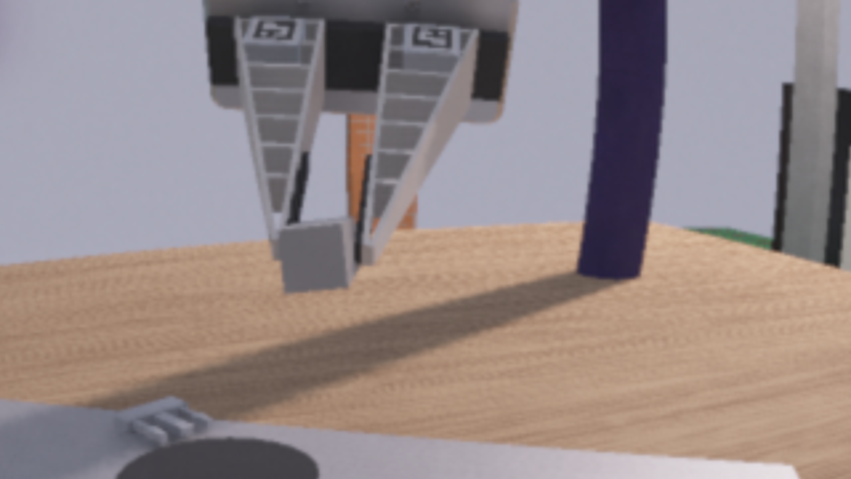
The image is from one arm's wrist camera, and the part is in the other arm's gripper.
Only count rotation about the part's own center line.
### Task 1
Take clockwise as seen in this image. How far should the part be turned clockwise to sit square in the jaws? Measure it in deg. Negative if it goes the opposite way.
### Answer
9
